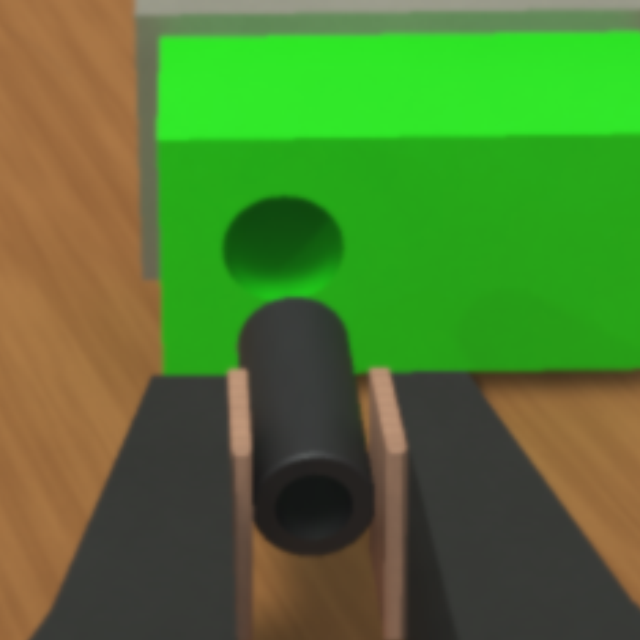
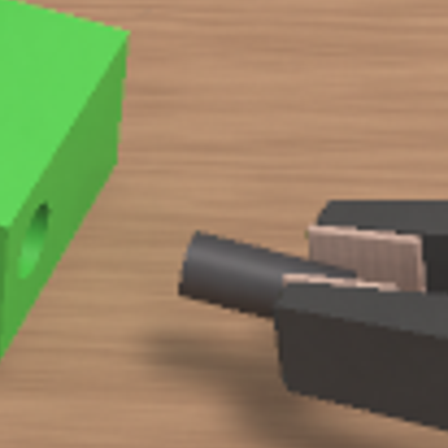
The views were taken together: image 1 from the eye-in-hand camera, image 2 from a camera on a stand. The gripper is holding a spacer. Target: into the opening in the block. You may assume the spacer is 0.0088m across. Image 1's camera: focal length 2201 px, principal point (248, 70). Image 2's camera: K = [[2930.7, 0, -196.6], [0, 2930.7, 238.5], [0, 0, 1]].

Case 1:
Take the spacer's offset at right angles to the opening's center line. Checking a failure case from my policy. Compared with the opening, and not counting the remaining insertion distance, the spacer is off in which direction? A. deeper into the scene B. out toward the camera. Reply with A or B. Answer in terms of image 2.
B
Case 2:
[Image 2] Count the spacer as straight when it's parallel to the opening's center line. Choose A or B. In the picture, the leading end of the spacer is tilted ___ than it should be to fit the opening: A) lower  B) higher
A
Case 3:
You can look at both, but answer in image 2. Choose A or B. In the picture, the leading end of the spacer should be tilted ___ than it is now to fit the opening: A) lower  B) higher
B
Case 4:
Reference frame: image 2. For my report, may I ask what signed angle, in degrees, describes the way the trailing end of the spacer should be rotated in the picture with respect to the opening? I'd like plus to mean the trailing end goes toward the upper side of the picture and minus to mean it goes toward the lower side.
-2°
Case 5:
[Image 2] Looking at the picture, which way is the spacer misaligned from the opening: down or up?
Up
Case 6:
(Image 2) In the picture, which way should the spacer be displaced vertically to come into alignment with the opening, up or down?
Down
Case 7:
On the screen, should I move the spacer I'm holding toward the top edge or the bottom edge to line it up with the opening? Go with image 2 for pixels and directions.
bottom
